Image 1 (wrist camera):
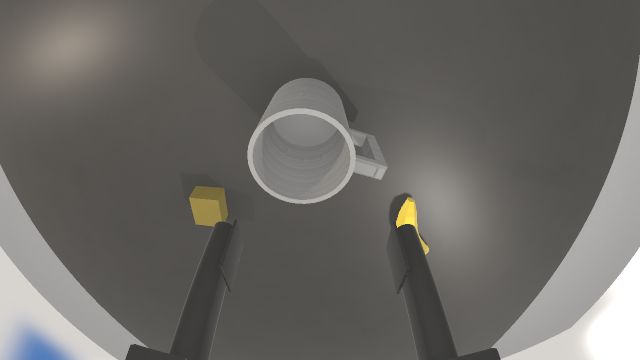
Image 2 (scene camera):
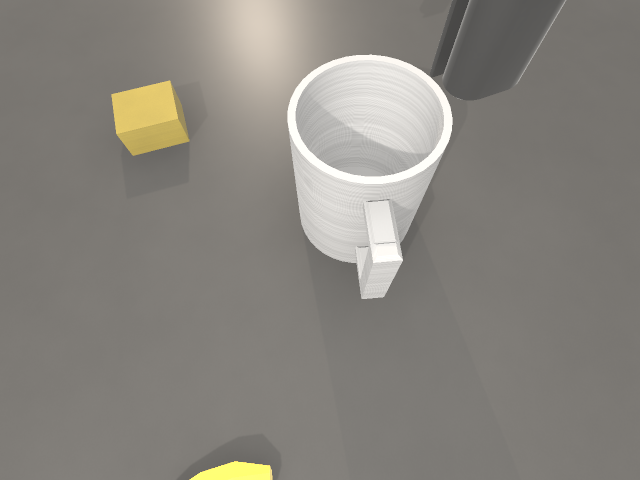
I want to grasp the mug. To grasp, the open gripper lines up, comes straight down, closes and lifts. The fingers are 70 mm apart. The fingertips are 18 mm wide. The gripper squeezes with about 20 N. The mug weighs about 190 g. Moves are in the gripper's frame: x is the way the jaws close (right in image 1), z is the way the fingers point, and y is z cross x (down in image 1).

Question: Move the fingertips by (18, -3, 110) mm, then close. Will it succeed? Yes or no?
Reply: Yes

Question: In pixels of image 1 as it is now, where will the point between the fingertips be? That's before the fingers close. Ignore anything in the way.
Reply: (338, 133)

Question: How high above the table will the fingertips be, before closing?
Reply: 43 mm

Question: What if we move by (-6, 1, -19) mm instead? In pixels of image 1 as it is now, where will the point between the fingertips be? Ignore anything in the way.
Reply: (299, 269)

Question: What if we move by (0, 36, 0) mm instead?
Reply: (314, 280)
